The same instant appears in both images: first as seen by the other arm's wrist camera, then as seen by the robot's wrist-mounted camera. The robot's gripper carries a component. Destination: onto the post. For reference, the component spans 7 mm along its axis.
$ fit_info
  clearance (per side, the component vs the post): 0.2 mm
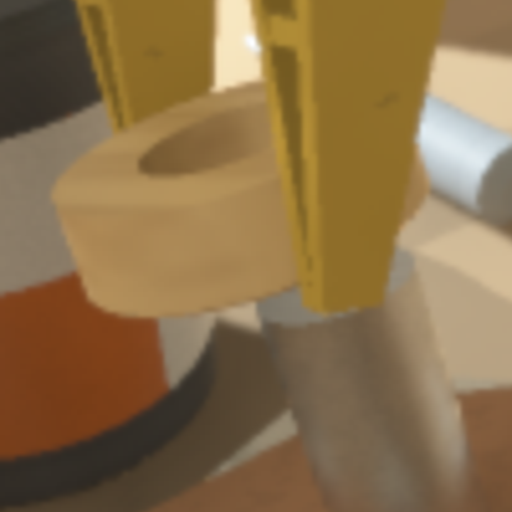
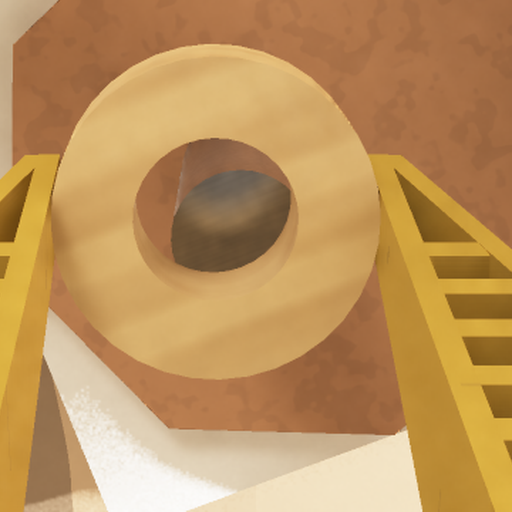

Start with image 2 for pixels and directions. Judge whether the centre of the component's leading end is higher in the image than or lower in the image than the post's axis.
Higher

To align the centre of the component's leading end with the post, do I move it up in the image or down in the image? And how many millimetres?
Down, 5.4 mm

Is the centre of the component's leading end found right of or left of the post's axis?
Left

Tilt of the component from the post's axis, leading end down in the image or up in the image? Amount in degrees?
Up, 1°

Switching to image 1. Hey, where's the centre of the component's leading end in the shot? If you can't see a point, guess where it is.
(257, 235)

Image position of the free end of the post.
(334, 282)

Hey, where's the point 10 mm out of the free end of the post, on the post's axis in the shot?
(295, 160)

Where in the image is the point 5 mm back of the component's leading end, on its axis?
(235, 170)

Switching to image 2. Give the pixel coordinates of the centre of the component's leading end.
(213, 196)

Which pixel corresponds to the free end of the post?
(241, 239)

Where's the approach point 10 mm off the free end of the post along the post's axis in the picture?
(241, 271)

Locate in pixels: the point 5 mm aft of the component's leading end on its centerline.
(214, 211)

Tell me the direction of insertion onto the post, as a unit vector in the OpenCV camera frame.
[0.04, -0.09, 1.00]

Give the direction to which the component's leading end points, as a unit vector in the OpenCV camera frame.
[0.00, -0.10, 0.99]

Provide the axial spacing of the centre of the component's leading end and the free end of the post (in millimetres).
7.1 mm

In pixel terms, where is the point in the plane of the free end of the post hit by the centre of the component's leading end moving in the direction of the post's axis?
(214, 177)

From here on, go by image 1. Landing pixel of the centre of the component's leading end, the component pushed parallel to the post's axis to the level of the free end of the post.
(286, 322)
